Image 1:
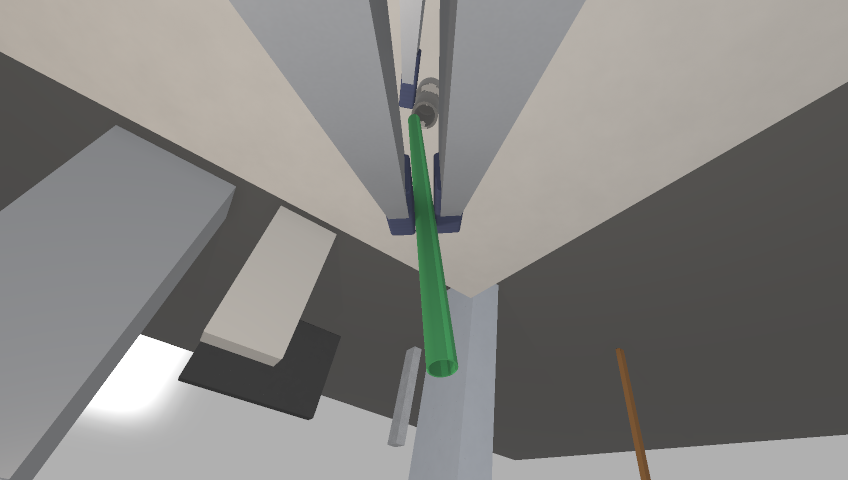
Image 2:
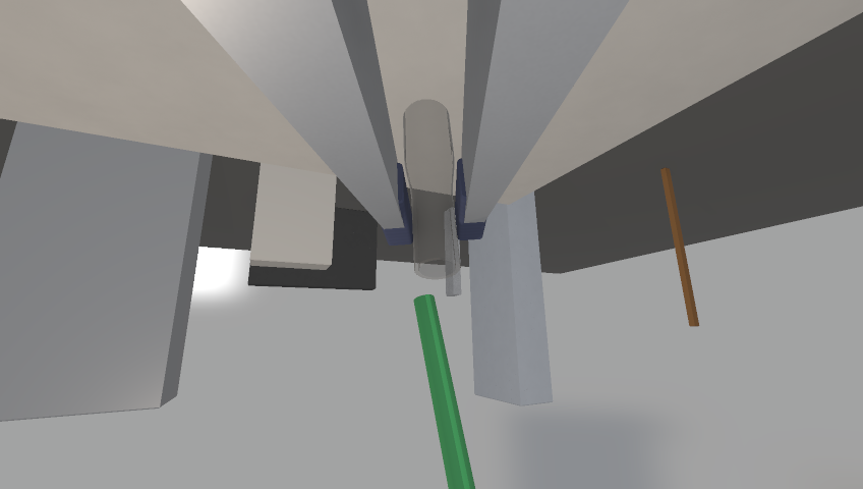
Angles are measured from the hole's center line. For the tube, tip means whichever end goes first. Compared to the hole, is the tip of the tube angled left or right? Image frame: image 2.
Left.

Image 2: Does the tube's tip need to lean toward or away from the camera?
It needs to lean away from the camera.

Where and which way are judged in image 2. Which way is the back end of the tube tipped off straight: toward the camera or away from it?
The back end is tipped away from the camera.

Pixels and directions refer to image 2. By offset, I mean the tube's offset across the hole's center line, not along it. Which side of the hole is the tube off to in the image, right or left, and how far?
Left, 6 mm

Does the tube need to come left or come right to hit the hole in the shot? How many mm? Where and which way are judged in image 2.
Right, 6 mm

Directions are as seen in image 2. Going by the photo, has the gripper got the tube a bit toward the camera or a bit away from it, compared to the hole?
A bit away from the camera, 1 mm.

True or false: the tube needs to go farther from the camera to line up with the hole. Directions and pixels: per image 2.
False

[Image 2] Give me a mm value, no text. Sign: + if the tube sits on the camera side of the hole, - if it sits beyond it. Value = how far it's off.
-1
